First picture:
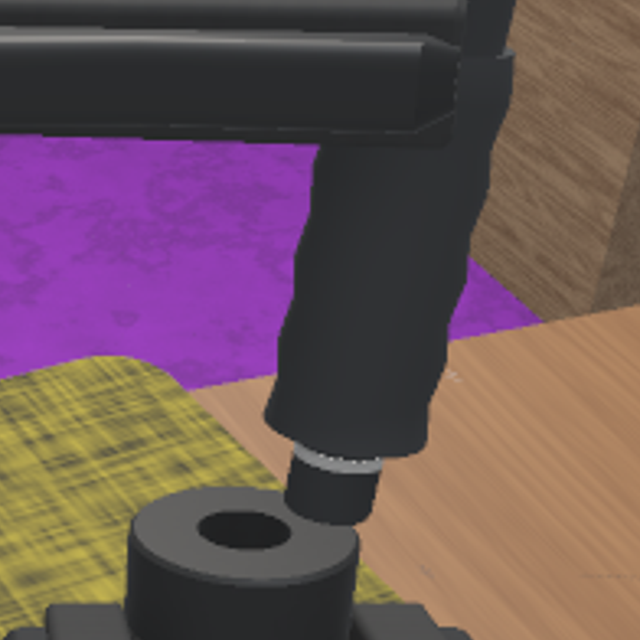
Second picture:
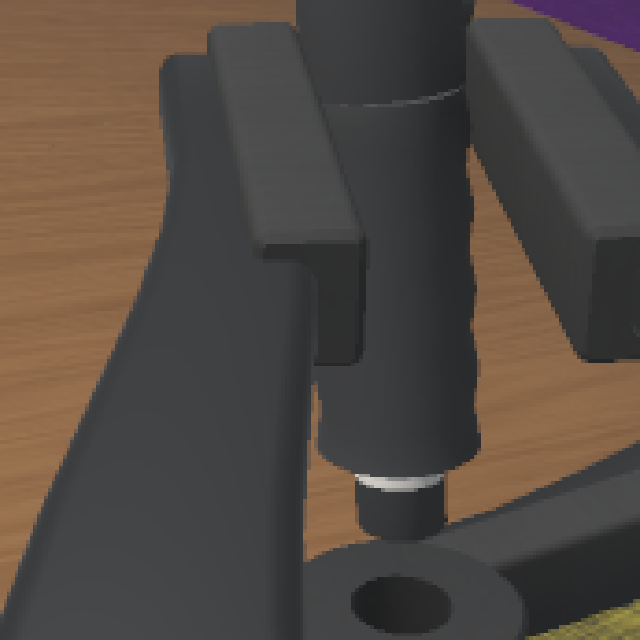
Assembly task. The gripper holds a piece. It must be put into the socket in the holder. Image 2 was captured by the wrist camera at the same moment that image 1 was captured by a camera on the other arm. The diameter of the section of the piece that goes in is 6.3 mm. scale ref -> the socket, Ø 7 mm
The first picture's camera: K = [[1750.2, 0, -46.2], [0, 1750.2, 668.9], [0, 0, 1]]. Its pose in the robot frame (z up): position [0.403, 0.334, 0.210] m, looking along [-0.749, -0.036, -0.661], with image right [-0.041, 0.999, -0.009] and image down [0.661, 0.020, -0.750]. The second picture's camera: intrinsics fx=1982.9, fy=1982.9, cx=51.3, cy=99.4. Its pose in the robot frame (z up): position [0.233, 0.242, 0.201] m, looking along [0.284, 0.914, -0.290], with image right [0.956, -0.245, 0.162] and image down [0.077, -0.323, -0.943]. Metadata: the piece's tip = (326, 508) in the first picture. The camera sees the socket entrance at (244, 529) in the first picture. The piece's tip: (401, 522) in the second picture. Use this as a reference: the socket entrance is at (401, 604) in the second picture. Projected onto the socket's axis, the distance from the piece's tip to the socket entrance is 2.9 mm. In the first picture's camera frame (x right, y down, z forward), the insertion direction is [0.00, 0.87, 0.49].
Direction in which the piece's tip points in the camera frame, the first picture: [-0.10, 0.87, 0.48]
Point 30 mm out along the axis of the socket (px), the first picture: (281, 114)
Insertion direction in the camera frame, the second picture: [0.04, 0.94, 0.34]

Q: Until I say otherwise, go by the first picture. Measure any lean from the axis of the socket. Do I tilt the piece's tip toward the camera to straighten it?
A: No.

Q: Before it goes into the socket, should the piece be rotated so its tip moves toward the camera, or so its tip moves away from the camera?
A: It should be rotated so its tip moves away from the camera.
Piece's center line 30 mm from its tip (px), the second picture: (384, 118)
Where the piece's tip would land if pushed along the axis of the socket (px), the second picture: (400, 557)

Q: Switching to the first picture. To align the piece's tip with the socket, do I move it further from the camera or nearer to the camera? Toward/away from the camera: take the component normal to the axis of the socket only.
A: Further

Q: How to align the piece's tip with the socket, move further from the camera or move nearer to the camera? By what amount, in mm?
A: Further, 1 mm

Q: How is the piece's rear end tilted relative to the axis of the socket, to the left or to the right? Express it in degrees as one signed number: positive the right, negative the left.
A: 6

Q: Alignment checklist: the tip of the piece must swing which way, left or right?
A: right

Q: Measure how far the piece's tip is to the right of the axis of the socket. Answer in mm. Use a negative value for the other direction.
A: 6

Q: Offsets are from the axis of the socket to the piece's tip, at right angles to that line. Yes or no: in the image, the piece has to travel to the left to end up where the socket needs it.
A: Yes
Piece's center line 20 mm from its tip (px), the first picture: (387, 233)
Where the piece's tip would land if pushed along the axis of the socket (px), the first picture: (322, 544)
